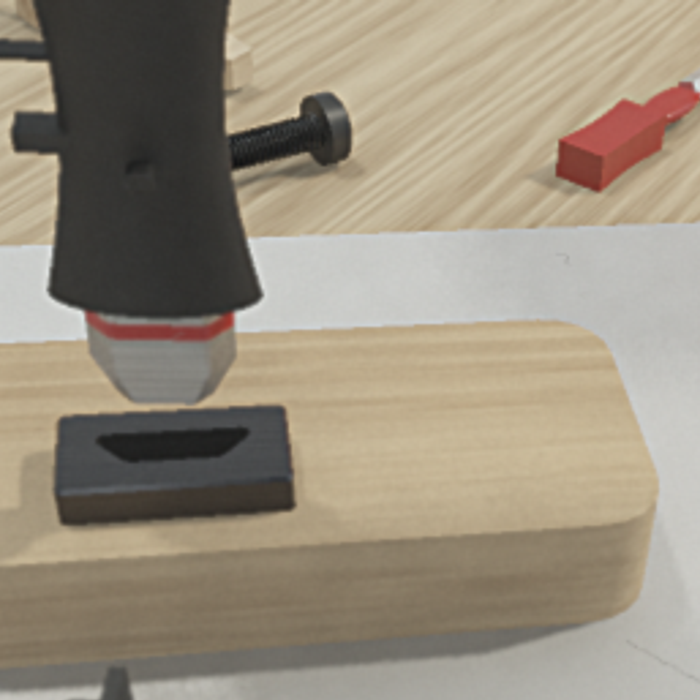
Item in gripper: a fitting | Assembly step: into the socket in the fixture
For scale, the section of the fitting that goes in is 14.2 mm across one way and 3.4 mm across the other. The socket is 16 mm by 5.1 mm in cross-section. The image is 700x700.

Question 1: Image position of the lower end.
(165,398)
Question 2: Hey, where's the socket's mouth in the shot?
(173,445)
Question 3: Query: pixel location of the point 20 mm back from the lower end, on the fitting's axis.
(149,214)
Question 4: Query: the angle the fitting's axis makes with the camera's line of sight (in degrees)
54
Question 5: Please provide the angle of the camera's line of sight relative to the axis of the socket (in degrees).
53
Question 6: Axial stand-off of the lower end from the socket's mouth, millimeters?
7 mm
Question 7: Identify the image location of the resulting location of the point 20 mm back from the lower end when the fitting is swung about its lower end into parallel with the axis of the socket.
(141,214)
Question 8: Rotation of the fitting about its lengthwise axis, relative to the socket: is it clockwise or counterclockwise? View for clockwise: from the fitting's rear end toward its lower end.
clockwise
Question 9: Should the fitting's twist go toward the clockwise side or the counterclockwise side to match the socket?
counterclockwise
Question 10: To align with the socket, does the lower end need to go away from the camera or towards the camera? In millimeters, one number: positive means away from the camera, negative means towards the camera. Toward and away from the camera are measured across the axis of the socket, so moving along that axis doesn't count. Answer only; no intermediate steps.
2
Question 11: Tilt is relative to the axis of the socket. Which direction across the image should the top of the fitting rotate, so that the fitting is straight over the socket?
Left
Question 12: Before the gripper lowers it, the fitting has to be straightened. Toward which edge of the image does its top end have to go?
Left
